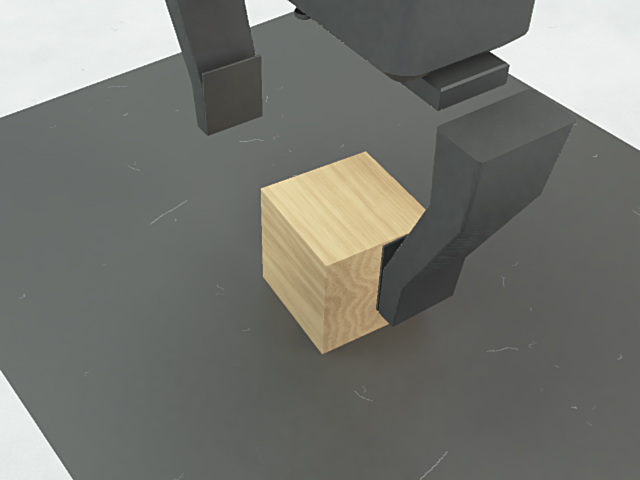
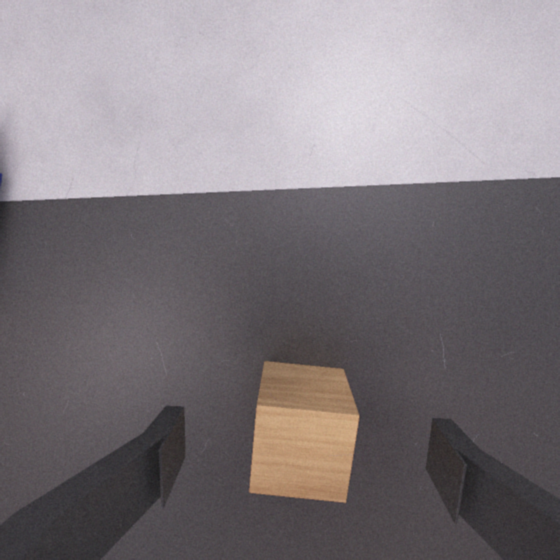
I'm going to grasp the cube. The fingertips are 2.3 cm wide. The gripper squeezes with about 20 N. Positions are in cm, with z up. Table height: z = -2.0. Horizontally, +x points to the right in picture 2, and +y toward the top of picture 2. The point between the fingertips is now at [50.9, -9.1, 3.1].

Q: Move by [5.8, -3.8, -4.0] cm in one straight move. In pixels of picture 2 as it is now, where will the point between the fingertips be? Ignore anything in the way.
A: [409, 454]

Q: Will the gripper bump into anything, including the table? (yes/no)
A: yes

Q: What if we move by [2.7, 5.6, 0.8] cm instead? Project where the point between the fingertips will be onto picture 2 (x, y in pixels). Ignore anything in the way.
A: [386, 310]

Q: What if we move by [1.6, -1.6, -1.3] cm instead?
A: [339, 451]

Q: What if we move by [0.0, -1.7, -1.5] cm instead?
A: [303, 449]

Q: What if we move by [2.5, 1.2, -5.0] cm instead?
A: [348, 358]

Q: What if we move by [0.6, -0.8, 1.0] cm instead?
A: [322, 474]

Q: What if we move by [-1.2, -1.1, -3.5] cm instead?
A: [278, 412]
